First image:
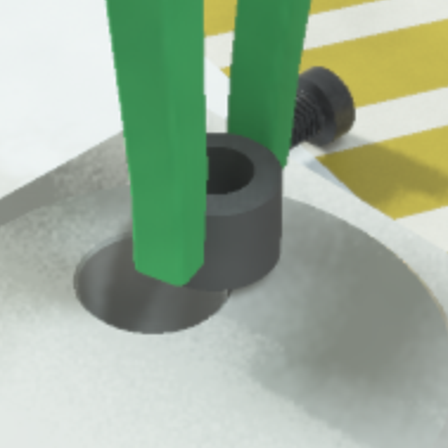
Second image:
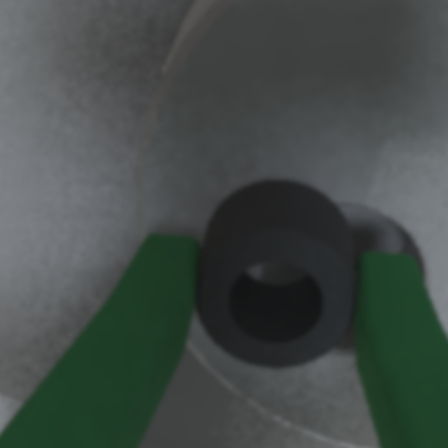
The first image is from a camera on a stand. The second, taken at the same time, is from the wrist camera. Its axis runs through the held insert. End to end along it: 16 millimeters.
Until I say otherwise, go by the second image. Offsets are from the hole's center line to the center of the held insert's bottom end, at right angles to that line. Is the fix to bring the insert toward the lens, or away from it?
Away from the lens, 6.8 mm.
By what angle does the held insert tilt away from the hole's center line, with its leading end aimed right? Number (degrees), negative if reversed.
-1
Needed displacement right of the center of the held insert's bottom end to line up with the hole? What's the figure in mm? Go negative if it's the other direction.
9.6
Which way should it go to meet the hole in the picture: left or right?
Right
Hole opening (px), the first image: (153, 279)
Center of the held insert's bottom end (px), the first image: (215, 247)
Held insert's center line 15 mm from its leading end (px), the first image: (215, 175)
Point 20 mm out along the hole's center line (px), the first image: (154, 182)
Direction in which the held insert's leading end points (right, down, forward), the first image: [-0.02, 0.85, 0.53]
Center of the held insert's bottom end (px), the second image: (277, 247)
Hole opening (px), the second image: (342, 282)
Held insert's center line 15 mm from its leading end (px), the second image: (275, 299)
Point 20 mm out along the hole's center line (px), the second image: (345, 354)
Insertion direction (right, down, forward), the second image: [0.08, -0.45, 0.89]
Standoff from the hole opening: 1.9 mm
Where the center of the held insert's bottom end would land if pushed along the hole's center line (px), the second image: (278, 241)
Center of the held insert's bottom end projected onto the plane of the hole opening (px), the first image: (215, 256)
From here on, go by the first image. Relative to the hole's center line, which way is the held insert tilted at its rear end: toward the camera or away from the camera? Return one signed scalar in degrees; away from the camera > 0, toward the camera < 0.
0
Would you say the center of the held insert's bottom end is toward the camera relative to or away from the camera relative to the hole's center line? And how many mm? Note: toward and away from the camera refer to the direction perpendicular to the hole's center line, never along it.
Away, 6.0 mm
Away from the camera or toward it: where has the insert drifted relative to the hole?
Away from it
